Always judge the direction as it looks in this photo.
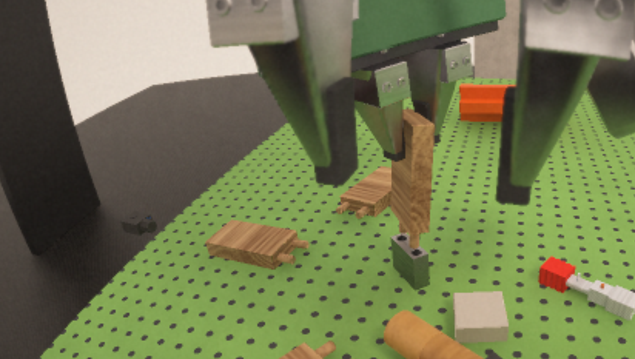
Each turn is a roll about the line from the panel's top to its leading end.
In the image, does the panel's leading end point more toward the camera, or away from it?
Away
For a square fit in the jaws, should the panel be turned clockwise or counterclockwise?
Counterclockwise
